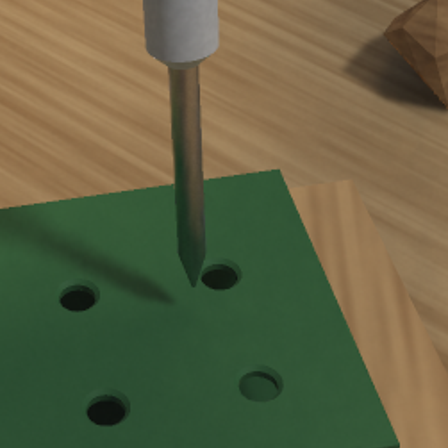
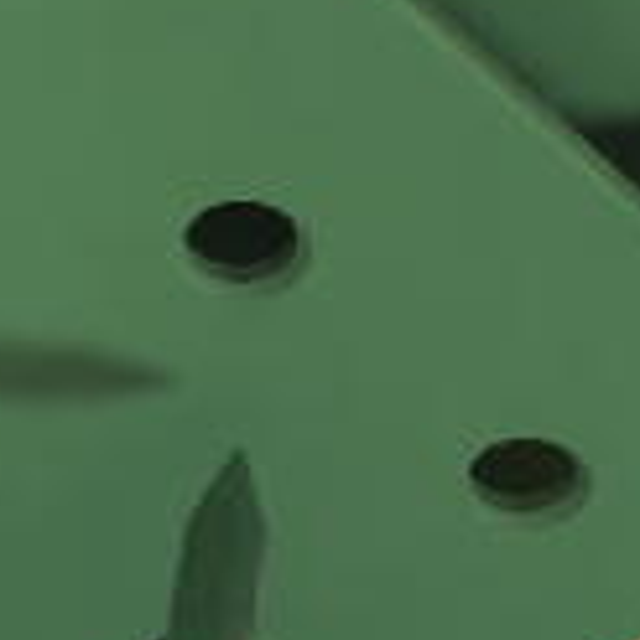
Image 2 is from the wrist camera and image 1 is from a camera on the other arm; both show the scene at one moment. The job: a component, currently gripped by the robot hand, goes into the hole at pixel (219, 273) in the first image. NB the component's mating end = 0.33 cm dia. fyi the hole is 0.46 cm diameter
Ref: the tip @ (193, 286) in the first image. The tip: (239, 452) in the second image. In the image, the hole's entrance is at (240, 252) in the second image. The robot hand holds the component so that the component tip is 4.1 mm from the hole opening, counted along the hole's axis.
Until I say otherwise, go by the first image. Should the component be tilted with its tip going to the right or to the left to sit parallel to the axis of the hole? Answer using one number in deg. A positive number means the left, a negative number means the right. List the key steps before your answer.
Tip at (193, 286)
30 mm back along its center line: (183, 63)
If it were straight, that would be at (203, 88)
The difference has a component of 22.9 px to the left
At about 9.47 px/mm, that's 22.9 / 9.47 = 2.4 mm
Its tail end leans asin(2.4 / 30) = 5° that way, so its tip points to the right
Answer: 5
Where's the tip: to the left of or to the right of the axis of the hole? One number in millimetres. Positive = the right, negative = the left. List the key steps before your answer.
Tip at (193, 286), hole at (219, 273)
Gap along the axis ≈ 4.1 mm
Pushed straight in, it lands at (192, 309)
Its miss has a component of 24.3 px to the left
Scale that way ≈ 8.18 px/mm
Offset = 24.3 / 8.18 = 3.0 mm
Answer: -3.0
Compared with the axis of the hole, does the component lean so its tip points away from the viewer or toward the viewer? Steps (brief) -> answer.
If it were straight, the component would be seen about 44° from end-on
It's seen about 53° from end-on
Its tail end leans 53 - 44 = 9° away from the viewer, so its tip points toward the viewer
Answer: toward
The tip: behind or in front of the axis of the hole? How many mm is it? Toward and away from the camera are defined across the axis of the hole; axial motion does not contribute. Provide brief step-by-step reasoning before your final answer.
The first image: tip at (193, 286), hole at (219, 273)
The second image: tip at (239, 452), hole at (240, 252)
Let g be the gap along the axis, d the offset away from the first image's camera, and s the offset to the right in the first image
s ≈ -3.0 mm
In the first image it looks -1.7 mm out along the axis: 0.7 g + 0.72 d + 0.01 s = -1.7
In the second image it looks 7.8 mm out along the axis: 0.71 g - 0.66 d - 0.26 s = 7.8
Solving: g = 4.1 mm, d = -6.3 mm
Answer: 6.3 mm in front
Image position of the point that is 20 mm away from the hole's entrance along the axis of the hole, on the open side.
(227, 152)
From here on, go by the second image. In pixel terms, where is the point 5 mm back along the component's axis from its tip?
(225, 538)
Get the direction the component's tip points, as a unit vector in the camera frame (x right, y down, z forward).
[0.14, -0.46, 0.87]
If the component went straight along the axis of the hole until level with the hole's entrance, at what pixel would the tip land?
(235, 376)
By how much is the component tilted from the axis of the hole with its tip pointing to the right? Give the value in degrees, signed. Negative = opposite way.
8
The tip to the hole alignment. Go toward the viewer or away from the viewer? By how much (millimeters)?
7.0 mm toward
